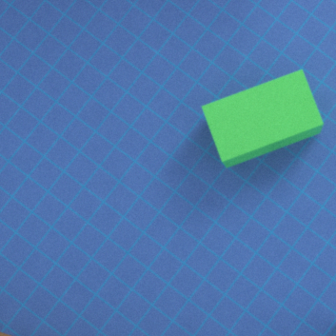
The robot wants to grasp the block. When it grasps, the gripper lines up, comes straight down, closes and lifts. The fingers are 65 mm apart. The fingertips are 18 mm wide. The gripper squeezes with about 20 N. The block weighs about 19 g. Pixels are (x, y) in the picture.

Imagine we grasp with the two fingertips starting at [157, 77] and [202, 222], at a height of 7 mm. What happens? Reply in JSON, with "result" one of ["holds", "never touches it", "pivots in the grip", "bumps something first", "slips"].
{"result": "never touches it"}
